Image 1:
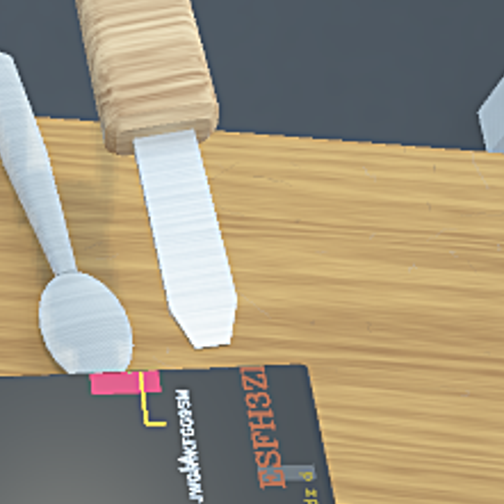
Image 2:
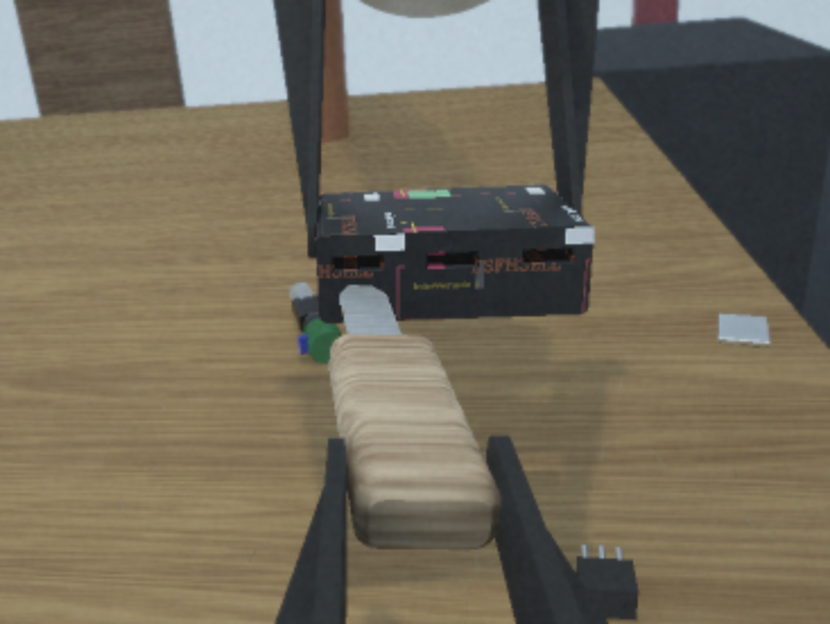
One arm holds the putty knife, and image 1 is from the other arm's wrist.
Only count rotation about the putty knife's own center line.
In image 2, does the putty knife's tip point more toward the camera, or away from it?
Away
